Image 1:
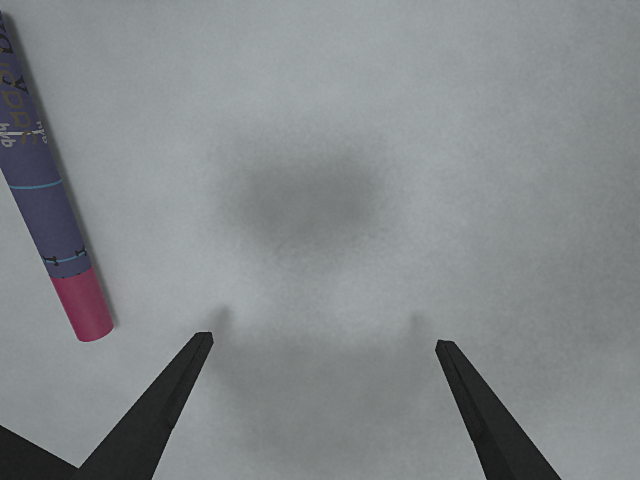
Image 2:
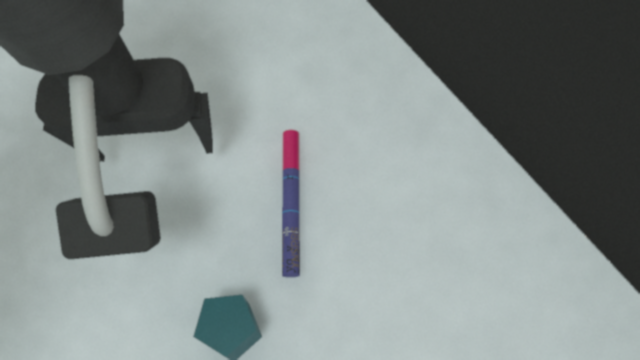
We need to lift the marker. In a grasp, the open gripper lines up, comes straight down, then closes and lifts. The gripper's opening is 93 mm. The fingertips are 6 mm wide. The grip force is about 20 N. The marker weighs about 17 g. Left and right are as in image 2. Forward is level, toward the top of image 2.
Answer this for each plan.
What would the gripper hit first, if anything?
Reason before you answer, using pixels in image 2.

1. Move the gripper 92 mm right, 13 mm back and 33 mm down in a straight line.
Path of the gripper's tip: [155, 155] to [259, 181]
Height above the table: 32 mm to -1 mm
After 67 mm, a finger hits the marker at [283, 170].
Answer: The marker
